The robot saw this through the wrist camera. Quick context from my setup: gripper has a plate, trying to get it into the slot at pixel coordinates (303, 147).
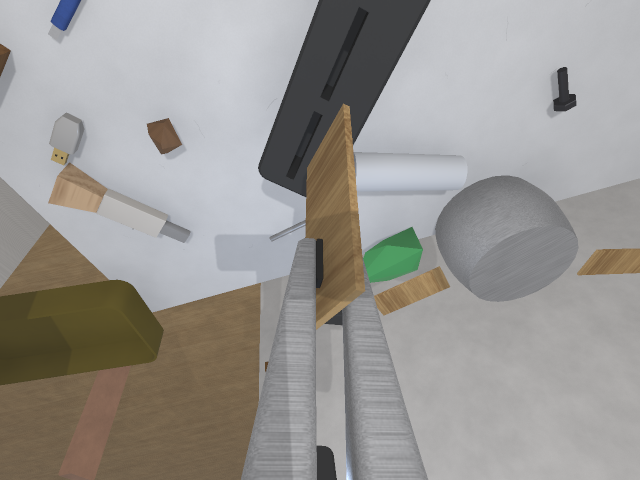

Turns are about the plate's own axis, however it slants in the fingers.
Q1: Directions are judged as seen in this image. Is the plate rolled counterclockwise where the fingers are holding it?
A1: No
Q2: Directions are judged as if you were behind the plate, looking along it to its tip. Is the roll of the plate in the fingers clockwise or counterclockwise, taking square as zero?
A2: Clockwise
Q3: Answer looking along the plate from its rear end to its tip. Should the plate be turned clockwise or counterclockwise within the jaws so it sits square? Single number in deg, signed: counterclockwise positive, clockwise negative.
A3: 15.8
